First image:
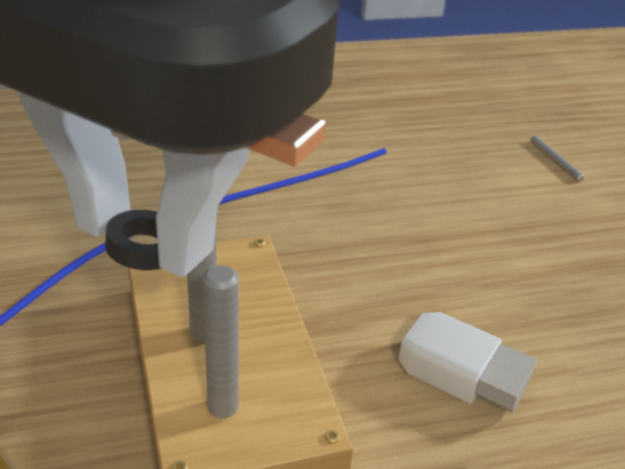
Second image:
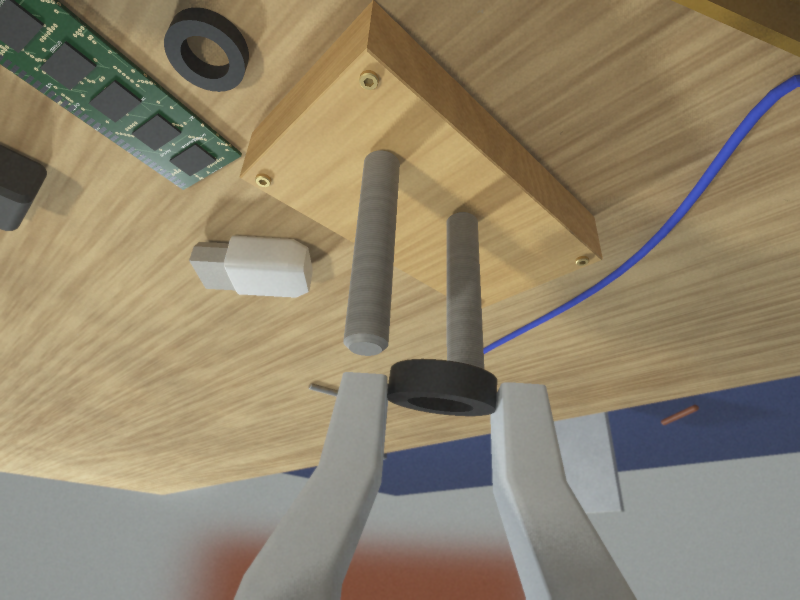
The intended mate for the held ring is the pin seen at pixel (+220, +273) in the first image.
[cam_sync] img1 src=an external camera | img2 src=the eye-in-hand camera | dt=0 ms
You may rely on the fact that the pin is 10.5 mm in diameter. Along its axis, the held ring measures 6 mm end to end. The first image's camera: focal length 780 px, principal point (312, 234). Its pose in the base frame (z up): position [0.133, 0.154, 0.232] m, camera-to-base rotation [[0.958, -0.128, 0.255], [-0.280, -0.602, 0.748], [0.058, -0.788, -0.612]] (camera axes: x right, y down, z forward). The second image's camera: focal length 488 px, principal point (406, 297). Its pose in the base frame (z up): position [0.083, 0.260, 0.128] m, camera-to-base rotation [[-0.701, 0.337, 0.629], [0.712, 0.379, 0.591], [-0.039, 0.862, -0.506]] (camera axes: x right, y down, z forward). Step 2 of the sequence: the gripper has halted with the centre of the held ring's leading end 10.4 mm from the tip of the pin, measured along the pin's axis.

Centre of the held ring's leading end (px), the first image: (143, 248)
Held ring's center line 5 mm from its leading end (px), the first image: (145, 233)
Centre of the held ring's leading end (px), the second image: (443, 374)
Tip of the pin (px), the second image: (365, 349)
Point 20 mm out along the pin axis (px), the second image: (357, 436)
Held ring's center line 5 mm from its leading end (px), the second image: (440, 399)
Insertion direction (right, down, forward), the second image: [0.04, -0.86, 0.51]
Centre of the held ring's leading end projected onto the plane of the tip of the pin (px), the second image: (443, 327)
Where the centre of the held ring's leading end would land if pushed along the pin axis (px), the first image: (146, 276)

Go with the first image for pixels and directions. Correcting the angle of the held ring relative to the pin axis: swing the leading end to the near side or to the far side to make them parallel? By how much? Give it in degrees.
3° to the far side

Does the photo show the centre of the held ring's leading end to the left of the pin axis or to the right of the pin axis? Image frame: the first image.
Left
